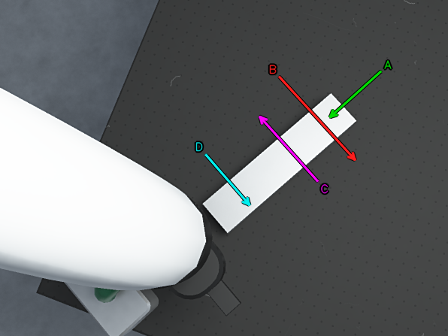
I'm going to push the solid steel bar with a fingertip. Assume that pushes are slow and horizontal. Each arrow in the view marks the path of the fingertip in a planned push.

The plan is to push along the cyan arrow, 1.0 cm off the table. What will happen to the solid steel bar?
It slides, and turns counterclockwise by about 20° (seen from above).
